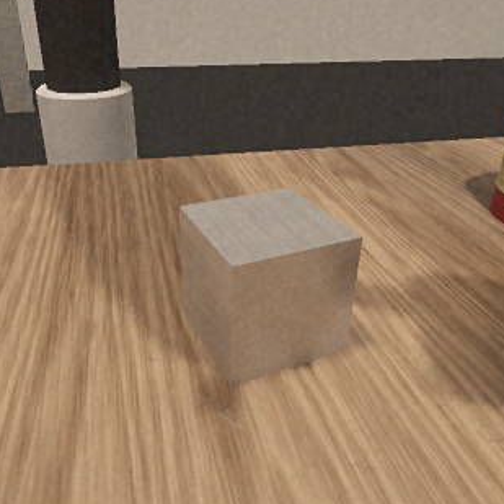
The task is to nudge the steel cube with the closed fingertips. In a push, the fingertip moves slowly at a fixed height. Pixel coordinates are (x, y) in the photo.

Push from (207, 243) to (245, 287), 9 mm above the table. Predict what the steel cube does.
It slides along with almost no turn.
